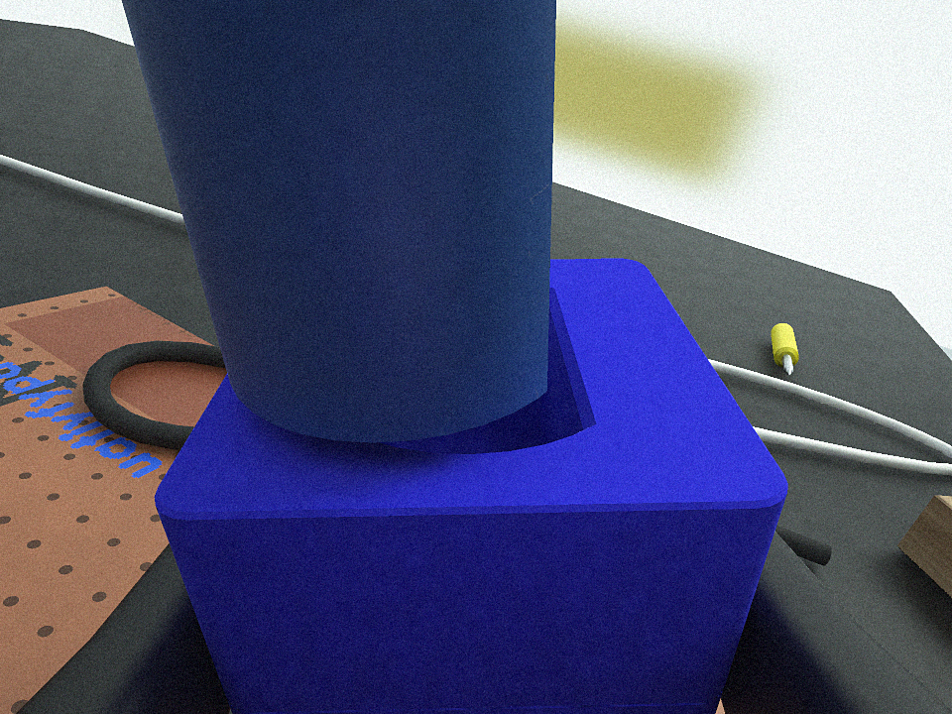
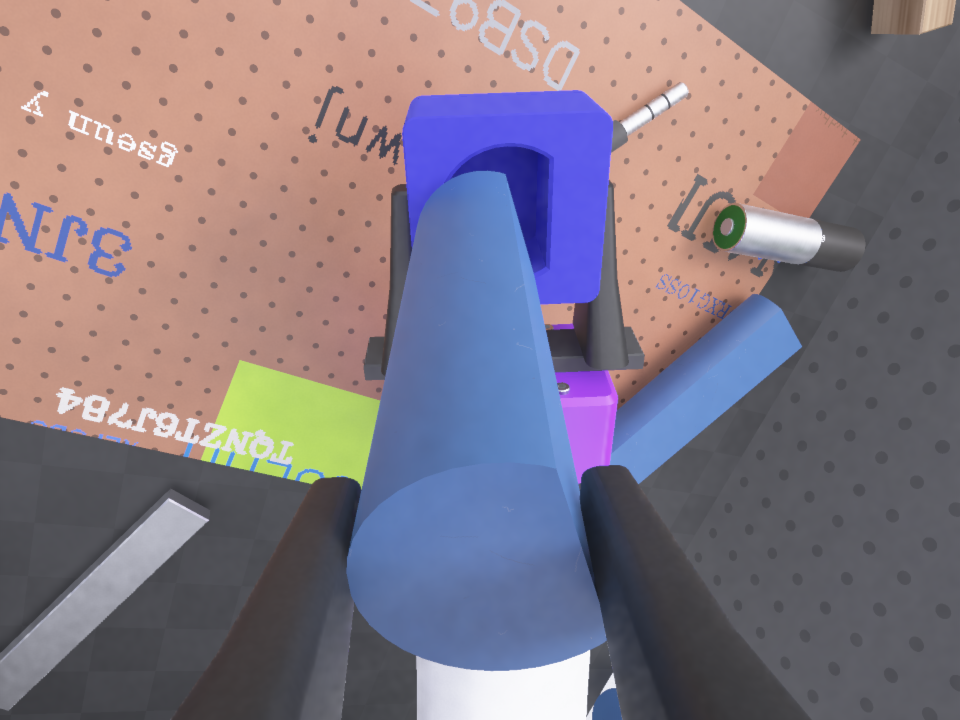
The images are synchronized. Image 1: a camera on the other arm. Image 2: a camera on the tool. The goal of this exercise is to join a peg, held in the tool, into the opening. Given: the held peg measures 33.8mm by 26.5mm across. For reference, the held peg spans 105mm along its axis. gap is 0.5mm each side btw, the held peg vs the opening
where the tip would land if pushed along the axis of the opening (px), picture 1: (406, 365)
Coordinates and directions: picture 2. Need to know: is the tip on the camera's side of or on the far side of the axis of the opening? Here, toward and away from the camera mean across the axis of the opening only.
far side
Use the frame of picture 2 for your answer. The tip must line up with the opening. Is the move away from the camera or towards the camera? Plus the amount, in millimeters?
towards, 2.9 mm
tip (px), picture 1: (404, 337)
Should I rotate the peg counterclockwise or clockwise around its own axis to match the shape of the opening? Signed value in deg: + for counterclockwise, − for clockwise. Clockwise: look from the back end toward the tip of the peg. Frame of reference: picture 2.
-16
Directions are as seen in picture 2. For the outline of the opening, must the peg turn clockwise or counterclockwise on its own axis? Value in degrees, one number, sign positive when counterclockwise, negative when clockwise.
-16
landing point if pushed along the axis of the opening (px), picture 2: (483, 234)
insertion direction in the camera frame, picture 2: [-0.03, -0.53, 0.85]
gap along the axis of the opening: 3.2 mm
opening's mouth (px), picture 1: (468, 345)
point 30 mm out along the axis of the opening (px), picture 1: (462, 32)
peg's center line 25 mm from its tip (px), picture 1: (374, 62)
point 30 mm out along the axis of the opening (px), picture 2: (518, 264)
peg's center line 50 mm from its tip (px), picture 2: (488, 335)
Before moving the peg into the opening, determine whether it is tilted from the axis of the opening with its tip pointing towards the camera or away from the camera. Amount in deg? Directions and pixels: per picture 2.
0°
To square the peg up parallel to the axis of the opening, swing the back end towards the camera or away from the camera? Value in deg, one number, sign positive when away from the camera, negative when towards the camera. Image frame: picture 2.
0
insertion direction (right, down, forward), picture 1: [0.02, 0.86, 0.51]
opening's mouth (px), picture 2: (508, 218)
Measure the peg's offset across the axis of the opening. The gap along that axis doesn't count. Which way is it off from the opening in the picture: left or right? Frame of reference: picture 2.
Left
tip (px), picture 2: (483, 238)
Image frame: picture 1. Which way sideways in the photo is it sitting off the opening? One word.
left
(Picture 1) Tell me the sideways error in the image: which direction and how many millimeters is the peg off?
Left, 6.6 mm
